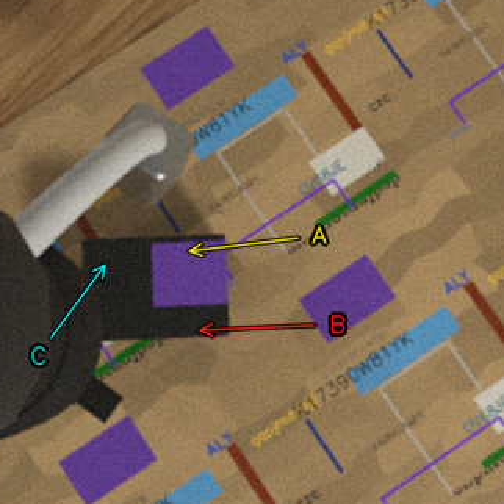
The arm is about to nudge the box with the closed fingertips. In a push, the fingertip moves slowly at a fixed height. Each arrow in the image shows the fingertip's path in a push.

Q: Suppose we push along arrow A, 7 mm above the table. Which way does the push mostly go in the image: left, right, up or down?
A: left

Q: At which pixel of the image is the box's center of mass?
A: (157, 290)

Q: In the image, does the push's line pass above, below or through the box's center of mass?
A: Above it

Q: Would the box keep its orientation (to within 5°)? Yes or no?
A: No
